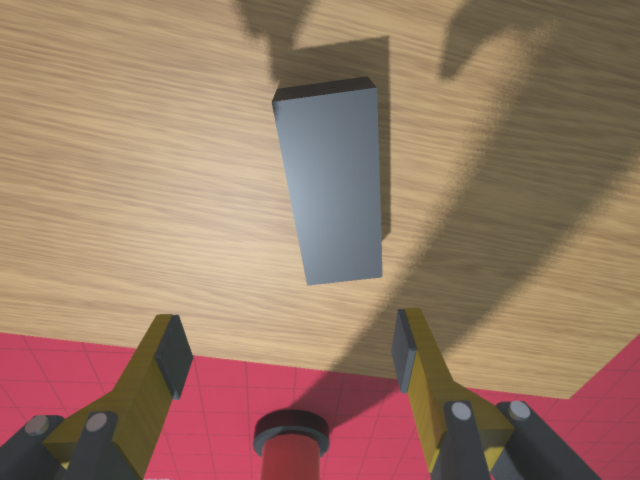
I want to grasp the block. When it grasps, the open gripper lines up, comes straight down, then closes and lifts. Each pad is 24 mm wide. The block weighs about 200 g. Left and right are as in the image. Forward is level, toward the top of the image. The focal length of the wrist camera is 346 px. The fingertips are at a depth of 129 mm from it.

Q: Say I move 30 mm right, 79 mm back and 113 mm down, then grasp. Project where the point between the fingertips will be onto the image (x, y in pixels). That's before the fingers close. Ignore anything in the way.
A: [341, 287]

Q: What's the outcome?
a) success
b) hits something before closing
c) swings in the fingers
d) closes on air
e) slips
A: d

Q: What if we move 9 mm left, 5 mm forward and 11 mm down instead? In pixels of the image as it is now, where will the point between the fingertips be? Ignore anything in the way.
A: [269, 303]

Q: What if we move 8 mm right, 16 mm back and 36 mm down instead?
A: [312, 296]

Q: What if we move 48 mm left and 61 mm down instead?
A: [202, 242]

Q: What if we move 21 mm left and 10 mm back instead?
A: [238, 351]

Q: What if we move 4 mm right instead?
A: [300, 333]

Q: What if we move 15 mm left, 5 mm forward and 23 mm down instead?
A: [257, 283]

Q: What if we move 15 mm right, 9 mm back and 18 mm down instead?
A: [329, 313]

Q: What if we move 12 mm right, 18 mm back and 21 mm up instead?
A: [323, 414]
